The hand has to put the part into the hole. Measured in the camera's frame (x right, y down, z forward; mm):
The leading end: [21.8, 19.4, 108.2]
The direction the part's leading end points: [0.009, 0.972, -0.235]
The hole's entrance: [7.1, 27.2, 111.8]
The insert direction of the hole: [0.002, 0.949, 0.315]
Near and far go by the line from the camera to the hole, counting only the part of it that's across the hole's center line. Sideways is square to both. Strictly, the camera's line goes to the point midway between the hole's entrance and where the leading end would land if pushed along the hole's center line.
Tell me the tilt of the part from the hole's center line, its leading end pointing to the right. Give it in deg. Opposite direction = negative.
+5
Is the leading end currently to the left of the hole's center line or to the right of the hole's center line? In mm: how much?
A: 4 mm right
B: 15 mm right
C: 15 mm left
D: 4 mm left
B
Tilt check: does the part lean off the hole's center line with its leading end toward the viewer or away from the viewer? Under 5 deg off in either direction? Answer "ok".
toward
